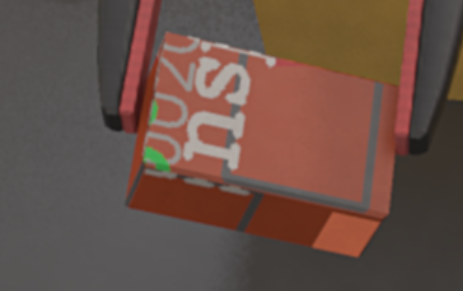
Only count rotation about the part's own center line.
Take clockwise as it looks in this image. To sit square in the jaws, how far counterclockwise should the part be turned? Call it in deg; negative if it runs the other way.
17

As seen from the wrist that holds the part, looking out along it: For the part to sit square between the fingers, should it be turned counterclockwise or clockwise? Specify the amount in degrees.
clockwise, 17°
